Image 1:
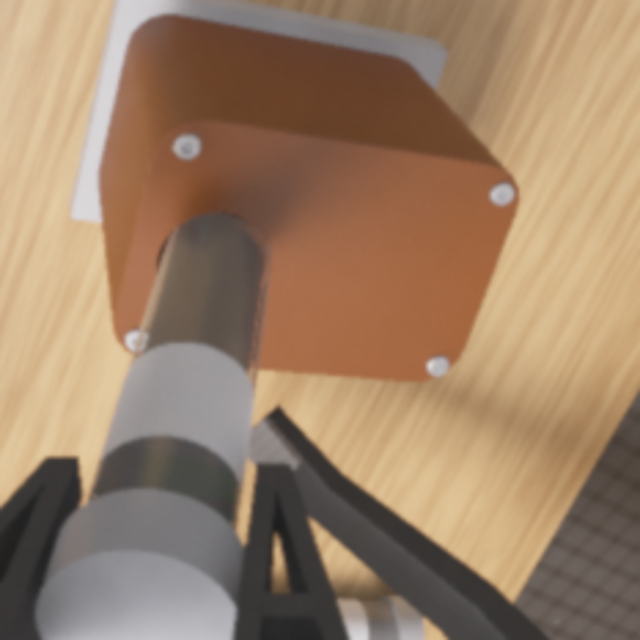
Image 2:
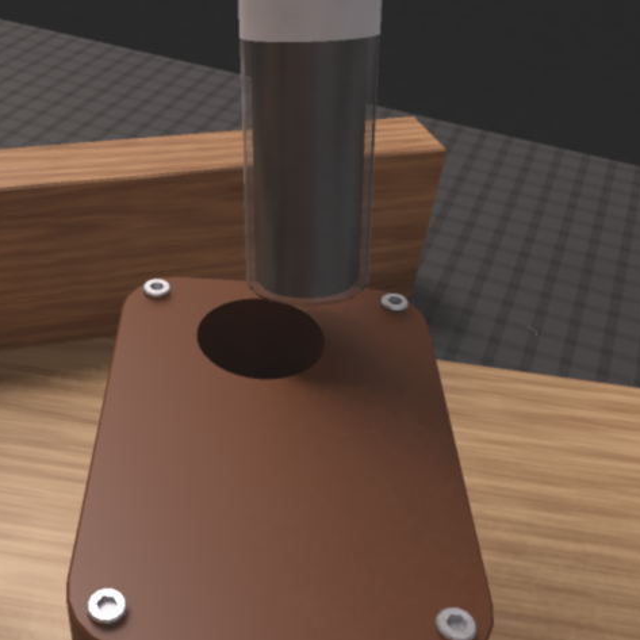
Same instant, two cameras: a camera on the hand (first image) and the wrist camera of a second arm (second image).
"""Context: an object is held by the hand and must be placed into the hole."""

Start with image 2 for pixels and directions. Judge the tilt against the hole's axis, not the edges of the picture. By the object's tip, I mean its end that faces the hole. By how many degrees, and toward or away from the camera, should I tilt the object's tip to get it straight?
15 degrees, away from the camera.

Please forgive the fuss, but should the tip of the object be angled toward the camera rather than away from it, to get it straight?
No

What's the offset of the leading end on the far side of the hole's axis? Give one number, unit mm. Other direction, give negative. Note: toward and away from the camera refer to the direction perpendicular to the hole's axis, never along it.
2.4

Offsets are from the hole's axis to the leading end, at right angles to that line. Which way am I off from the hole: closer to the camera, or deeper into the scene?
Deeper into the scene.

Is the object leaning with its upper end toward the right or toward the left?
Its upper end is leaning toward the left.

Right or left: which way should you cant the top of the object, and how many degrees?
Right, 7 degrees

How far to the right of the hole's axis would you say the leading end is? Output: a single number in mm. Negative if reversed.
6.4
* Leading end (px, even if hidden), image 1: (219, 256)
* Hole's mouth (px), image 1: (212, 262)
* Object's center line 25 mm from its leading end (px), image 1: (199, 346)
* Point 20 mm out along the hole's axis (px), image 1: (230, 324)
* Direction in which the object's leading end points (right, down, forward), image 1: [0.04, -0.41, 0.91]
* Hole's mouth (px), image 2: (260, 336)
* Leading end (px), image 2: (307, 286)
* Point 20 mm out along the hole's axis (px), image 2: (271, 230)
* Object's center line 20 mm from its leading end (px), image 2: (308, 156)
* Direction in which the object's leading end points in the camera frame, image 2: [0.03, 0.88, 0.47]
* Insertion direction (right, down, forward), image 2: [-0.05, 0.72, 0.69]
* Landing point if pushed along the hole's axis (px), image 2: (300, 332)
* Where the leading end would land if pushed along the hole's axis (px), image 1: (211, 230)
